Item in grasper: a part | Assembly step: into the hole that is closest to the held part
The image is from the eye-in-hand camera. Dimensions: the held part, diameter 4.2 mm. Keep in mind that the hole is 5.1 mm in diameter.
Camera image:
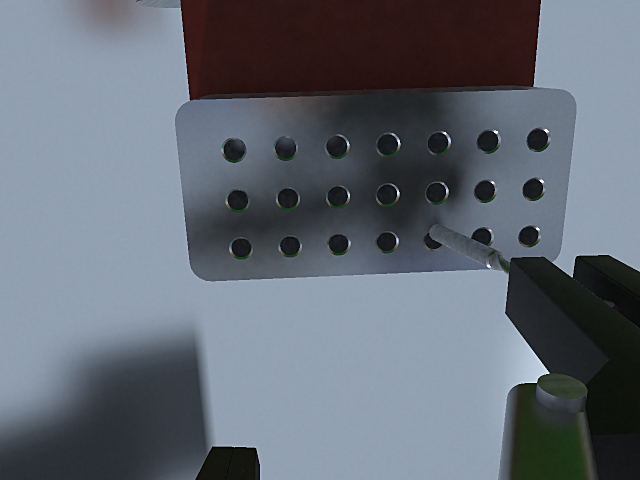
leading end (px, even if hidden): (435, 231)
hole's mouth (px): (434, 240)
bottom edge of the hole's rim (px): (434, 249)
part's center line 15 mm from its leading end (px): (467, 246)
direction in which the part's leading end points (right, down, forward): [-0.29, -0.25, 0.92]
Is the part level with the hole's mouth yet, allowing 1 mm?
yes
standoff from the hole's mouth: 1 mm
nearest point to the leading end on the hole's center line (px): (435, 241)
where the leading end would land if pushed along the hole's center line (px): (435, 231)
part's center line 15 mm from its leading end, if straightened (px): (452, 250)
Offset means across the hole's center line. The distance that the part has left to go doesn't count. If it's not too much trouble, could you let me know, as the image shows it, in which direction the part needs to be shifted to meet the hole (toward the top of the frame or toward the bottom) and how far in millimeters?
Toward the bottom of the frame, 3 mm
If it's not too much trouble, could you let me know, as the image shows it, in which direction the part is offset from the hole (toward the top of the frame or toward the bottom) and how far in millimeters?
Toward the top of the frame, 3 mm
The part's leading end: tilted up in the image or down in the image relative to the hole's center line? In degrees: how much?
2 deg down
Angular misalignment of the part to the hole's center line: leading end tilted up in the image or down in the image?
down
